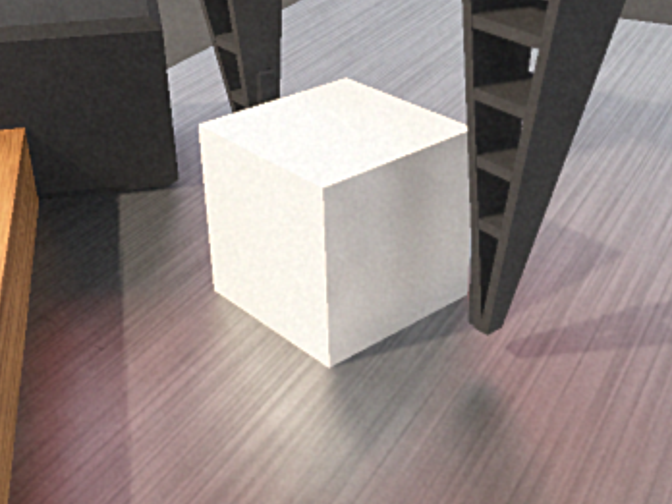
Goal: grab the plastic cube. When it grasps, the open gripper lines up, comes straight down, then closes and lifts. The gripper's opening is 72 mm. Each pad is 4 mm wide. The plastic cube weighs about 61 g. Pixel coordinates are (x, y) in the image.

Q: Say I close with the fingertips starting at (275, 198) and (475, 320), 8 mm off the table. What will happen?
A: It's held firmly, and lifts cleanly.
